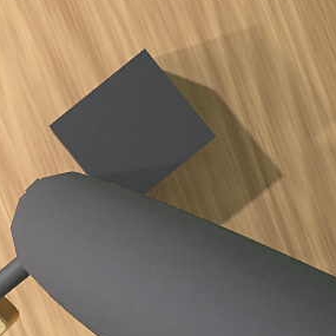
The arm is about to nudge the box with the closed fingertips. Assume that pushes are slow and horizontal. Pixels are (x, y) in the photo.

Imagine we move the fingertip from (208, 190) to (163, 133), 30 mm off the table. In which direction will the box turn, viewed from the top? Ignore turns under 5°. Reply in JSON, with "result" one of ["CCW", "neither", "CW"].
{"result": "CCW"}
